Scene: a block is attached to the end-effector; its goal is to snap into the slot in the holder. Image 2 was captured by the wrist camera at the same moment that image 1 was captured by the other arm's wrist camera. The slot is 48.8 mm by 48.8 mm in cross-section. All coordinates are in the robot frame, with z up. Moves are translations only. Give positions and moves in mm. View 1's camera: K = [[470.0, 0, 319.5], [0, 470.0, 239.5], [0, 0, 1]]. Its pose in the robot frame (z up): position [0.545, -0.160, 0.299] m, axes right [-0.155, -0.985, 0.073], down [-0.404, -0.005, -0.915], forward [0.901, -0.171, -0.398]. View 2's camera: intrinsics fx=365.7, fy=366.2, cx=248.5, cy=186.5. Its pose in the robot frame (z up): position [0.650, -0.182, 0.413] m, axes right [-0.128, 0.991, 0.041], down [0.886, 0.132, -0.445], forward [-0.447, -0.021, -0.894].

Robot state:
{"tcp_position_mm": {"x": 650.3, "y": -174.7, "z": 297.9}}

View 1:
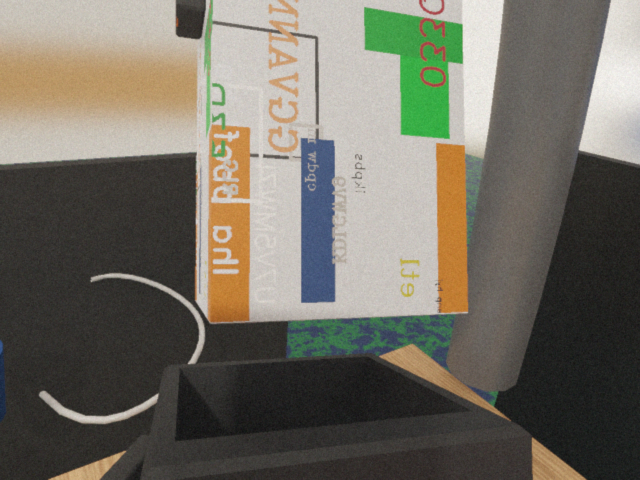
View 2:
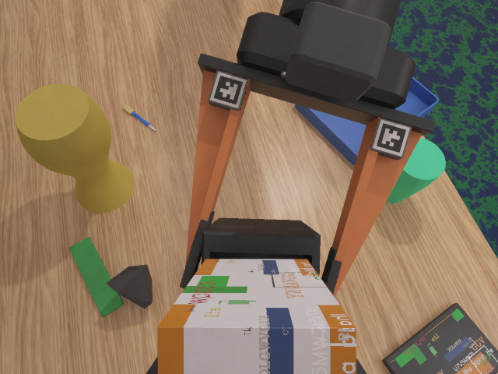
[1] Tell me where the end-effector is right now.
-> {"x": 650.3, "y": -174.7, "z": 297.9}
